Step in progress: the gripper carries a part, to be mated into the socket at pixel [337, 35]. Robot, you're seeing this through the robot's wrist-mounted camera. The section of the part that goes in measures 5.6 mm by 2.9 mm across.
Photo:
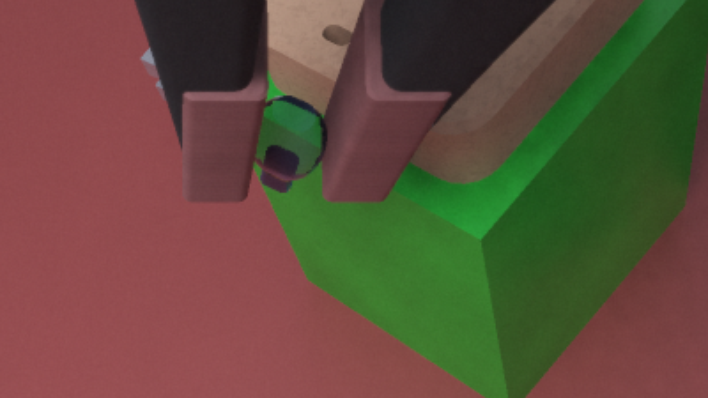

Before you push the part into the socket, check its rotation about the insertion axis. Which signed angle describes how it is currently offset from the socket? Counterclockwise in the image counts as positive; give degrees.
+16°
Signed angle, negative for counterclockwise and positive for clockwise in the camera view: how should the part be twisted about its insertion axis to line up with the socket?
16°
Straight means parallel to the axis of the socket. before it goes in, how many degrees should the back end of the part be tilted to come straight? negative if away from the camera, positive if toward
-21°
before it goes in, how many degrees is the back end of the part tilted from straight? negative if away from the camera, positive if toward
+21°
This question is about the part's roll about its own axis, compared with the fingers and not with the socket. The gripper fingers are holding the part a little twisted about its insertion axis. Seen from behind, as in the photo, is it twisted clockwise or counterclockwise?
Clockwise
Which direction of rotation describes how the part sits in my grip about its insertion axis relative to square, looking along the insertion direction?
Clockwise
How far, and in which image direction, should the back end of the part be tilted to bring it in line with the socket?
14° to the left
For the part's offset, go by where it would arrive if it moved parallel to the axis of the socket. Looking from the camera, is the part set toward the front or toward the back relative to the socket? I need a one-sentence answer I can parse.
It is set toward the front.
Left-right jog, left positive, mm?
-19.0 mm
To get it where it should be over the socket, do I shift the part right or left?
right
